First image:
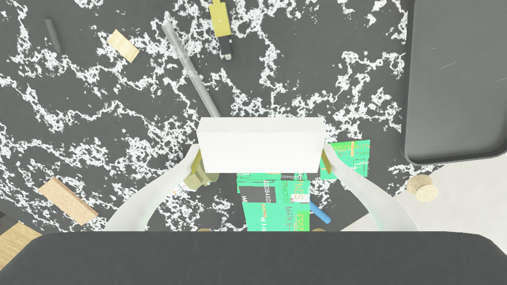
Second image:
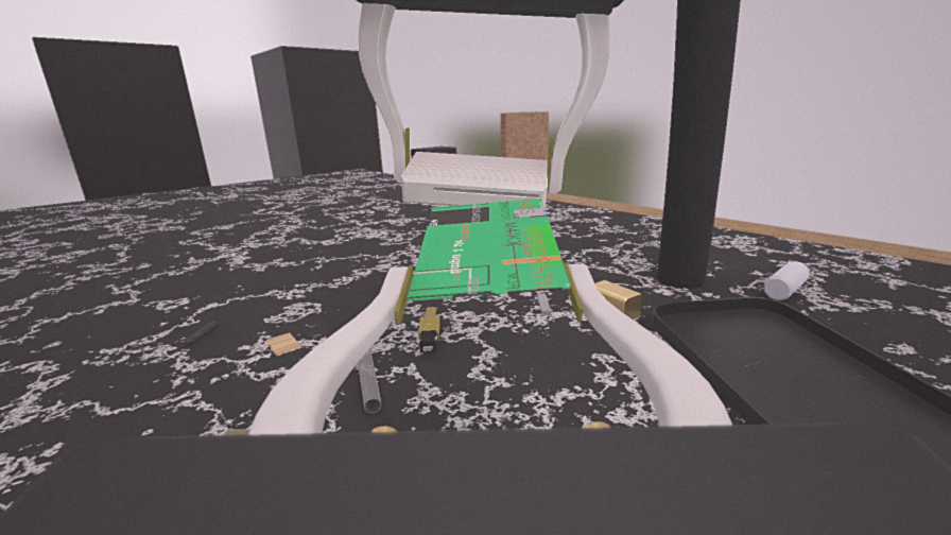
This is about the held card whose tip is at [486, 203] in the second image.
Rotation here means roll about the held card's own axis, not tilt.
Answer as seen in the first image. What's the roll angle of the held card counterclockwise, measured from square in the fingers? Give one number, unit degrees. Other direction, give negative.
-4.0
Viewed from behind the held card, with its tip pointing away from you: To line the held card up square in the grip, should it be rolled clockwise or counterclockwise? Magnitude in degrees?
clockwise, 4.0°
